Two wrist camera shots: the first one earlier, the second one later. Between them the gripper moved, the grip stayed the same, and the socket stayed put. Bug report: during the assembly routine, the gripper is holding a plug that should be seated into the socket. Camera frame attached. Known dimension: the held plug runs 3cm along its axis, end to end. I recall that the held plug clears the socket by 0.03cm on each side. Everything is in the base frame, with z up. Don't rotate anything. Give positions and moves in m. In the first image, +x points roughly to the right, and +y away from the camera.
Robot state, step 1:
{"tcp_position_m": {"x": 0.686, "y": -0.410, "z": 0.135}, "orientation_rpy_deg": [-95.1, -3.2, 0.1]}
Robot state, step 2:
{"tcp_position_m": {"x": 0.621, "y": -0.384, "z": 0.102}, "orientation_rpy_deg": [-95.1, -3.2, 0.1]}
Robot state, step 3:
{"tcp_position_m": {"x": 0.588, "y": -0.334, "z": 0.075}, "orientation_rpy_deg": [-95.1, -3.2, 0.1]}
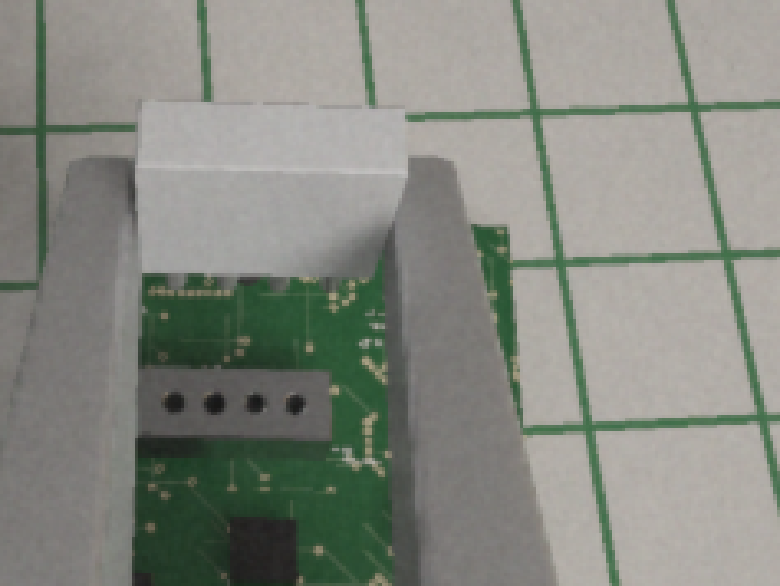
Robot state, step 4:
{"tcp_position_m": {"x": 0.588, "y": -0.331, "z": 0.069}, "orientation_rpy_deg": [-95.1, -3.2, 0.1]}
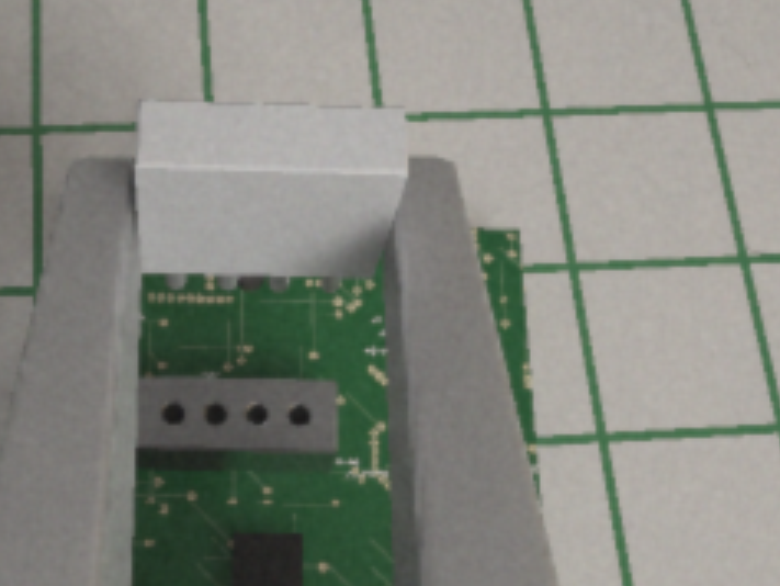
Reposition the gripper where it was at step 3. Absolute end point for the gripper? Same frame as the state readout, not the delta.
{"x": 0.588, "y": -0.334, "z": 0.075}
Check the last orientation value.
[-95.1, -3.2, 0.1]
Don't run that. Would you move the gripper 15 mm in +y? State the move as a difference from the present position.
{"x": 0.000, "y": 0.015, "z": 0.000}
